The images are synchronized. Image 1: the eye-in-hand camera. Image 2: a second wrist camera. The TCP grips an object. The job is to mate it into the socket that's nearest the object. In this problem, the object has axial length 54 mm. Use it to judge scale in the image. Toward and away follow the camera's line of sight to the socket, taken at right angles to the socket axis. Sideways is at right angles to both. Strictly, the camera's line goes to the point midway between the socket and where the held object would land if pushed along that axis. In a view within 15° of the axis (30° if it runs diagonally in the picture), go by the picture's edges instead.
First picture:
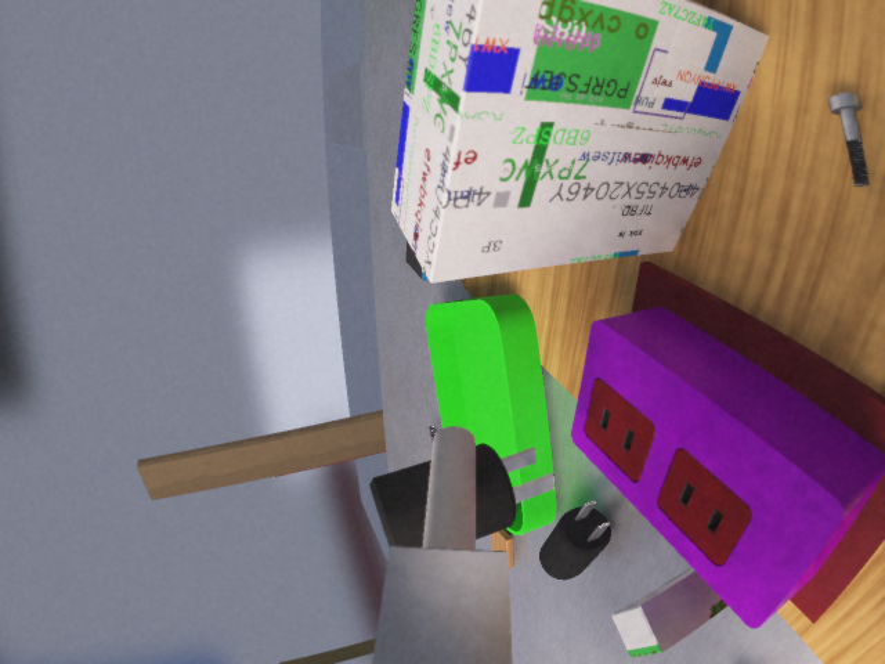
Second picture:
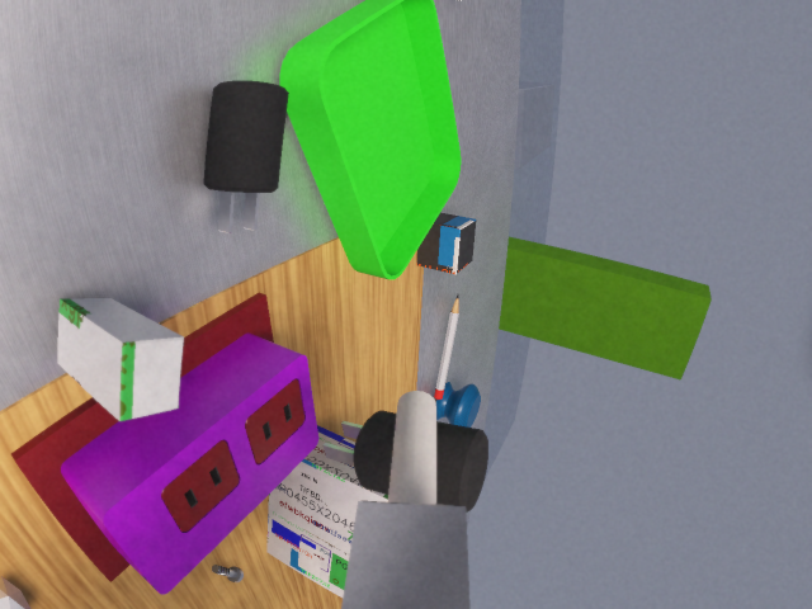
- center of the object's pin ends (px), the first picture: x=544, y=467
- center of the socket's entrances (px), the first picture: x=616, y=429
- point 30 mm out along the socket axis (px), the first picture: x=543, y=455
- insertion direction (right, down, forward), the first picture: [0.92, -0.18, 0.34]
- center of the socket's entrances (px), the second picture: x=277, y=421
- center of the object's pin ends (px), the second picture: x=334, y=438
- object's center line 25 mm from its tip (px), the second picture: x=396, y=455
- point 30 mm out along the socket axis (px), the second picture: x=338, y=451
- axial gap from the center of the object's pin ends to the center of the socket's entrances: 28.5 mm
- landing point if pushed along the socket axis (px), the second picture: x=275, y=410
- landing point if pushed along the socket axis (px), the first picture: x=612, y=442

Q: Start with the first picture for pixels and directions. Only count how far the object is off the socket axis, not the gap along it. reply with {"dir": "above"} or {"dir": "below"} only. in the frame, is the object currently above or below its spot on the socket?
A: {"dir": "below"}

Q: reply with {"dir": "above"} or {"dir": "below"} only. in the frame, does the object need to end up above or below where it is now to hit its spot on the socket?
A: {"dir": "above"}

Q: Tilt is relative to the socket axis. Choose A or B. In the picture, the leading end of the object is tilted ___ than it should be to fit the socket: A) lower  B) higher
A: B

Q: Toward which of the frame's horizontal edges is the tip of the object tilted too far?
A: Toward the top edge

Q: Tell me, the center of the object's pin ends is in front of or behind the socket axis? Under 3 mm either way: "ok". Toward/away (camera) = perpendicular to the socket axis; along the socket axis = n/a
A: behind

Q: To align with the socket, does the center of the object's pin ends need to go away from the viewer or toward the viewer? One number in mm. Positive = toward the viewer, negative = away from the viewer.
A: 4.6

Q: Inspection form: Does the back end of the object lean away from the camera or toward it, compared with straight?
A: The back end leans 9.0° away from the camera.

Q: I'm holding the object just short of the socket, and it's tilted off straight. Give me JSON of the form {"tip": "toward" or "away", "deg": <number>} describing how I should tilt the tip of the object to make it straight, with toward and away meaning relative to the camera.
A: {"tip": "away", "deg": 9.0}
